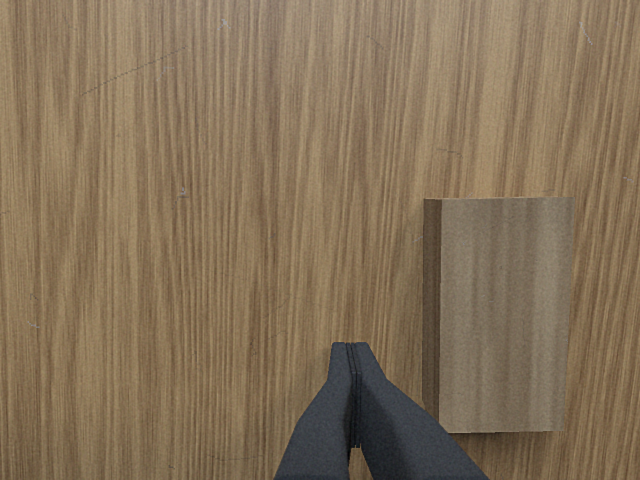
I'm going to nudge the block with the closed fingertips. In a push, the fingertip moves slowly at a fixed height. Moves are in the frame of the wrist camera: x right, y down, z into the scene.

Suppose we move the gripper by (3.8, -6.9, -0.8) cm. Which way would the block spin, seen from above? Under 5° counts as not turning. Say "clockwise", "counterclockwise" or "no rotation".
clockwise

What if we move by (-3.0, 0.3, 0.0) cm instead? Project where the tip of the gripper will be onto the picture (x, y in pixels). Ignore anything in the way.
(250, 384)

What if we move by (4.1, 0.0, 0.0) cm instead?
(484, 374)
